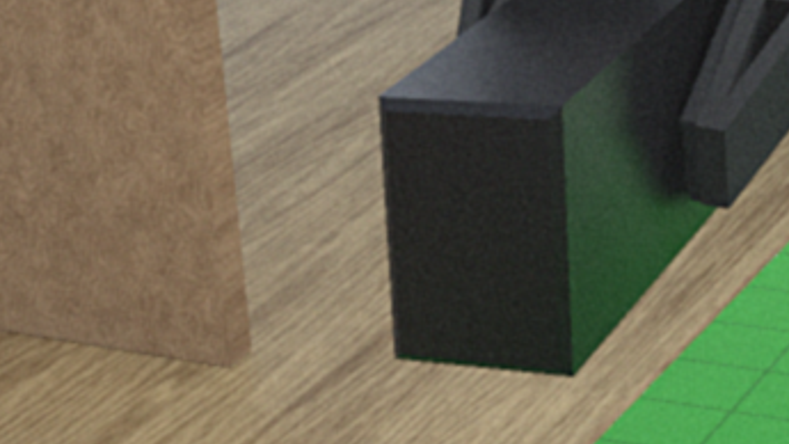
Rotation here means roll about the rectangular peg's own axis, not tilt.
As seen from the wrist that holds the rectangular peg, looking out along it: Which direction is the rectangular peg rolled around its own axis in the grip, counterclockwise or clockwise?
Clockwise
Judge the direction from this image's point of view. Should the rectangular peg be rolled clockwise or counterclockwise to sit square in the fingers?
Clockwise
